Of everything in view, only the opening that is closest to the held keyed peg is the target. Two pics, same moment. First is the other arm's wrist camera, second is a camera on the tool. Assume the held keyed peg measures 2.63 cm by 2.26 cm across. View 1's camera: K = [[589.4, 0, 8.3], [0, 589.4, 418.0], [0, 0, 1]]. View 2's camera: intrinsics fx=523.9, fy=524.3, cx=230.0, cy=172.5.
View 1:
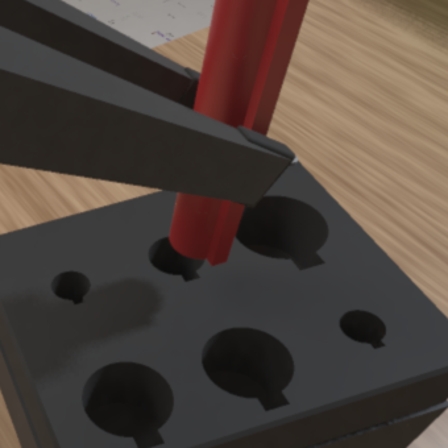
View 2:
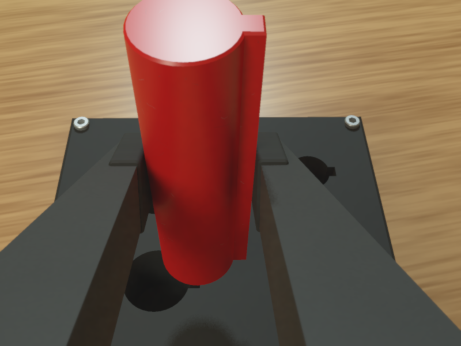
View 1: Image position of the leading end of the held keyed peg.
(200, 238)

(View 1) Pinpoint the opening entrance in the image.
(176, 255)

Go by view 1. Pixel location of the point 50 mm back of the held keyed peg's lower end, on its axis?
(232, 110)

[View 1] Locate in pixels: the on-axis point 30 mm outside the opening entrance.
(189, 195)

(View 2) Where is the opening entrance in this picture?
(156, 279)

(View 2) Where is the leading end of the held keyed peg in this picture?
(198, 252)

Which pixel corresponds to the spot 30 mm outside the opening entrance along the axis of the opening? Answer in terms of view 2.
(147, 236)

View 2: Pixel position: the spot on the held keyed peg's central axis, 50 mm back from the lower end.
(192, 151)

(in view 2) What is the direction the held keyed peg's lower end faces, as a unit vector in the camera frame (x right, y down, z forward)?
[-0.02, 0.61, 0.80]

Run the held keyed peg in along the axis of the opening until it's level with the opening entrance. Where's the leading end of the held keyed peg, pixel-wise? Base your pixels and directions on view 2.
(200, 283)

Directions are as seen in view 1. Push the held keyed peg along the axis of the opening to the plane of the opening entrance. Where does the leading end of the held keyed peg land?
(189, 281)

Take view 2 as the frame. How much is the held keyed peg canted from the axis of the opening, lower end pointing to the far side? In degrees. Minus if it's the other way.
0

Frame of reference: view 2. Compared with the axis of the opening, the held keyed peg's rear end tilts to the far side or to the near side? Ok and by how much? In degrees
0°

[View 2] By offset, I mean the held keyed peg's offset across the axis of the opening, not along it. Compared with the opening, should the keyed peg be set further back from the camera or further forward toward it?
Further back

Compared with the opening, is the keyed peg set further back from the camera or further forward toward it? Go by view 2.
Further forward
